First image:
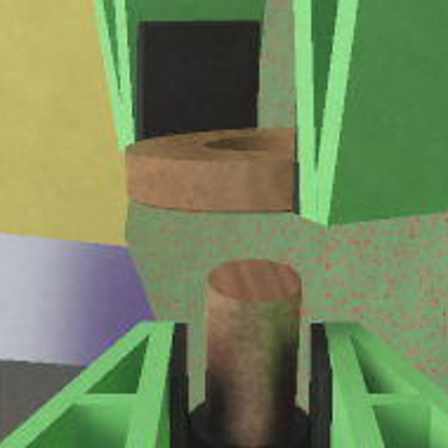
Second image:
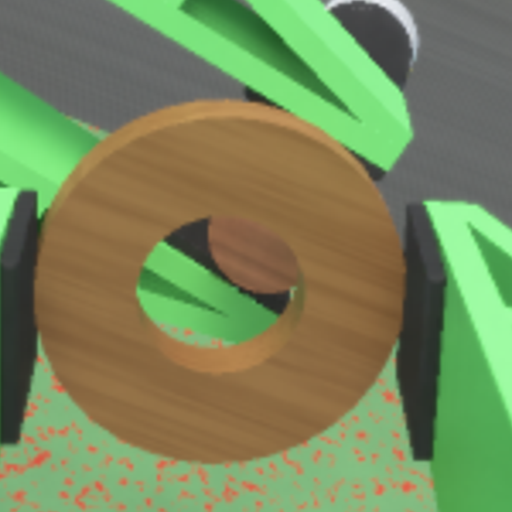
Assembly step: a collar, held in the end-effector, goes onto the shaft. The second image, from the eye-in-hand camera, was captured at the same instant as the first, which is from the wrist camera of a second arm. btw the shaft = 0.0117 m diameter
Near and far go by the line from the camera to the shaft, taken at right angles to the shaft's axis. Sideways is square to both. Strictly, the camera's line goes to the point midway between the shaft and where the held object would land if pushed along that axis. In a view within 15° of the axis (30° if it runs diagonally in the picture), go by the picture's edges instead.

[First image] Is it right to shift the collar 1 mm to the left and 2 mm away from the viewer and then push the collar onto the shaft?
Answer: No. Swing the collar's back end 4° to the right and 14° toward the viewer, pivoting on its leading end. Then make that move, and push it straight on.
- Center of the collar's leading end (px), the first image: x=270, y=189
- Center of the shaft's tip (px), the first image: x=254, y=279
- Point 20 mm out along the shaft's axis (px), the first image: x=259, y=126
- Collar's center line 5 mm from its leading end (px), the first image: x=269, y=147
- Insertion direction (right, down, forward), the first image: [-0.02, 0.91, 0.41]
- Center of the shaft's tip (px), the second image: x=266, y=236
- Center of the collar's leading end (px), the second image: x=216, y=272
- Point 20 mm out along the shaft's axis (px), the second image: x=235, y=298
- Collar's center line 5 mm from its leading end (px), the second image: x=220, y=293
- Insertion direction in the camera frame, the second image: [0.19, -0.19, 0.96]
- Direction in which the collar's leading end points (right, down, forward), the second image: [-0.05, -0.28, 0.96]
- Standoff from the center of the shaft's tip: 13 mm
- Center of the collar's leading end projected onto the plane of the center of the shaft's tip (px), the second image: x=237, y=233
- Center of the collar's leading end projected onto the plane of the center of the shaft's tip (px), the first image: x=266, y=289
